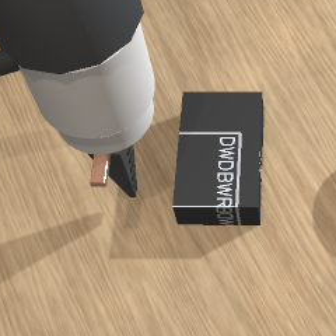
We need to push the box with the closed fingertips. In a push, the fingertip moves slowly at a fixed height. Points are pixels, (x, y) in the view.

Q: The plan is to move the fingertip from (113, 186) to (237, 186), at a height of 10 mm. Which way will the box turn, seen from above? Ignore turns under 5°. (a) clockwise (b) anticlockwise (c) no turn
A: b
